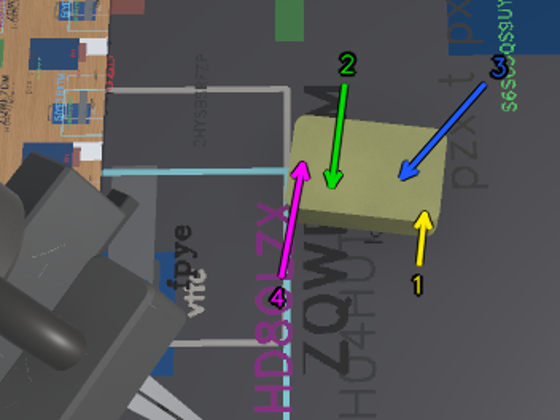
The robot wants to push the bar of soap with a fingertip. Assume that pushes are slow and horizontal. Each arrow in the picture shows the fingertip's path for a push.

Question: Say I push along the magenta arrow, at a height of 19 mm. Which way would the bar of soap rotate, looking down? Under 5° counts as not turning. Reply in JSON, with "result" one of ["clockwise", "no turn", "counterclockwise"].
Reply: {"result": "clockwise"}
